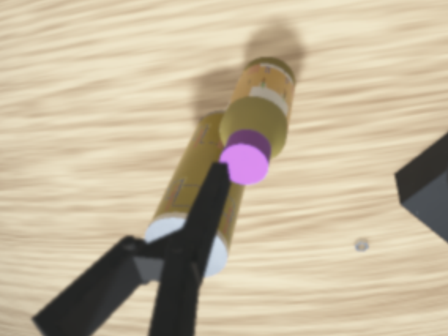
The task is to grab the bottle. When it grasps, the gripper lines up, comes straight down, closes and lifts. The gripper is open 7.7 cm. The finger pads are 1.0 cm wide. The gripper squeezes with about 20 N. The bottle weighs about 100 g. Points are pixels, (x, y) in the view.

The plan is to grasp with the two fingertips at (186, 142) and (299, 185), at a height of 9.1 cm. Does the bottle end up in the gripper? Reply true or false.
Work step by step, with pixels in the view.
Way in: clear.
The fingers overlap it by 2.2 cm from their tips.
They only catch its edge, so the first finger pushes it aside.
Answer: false
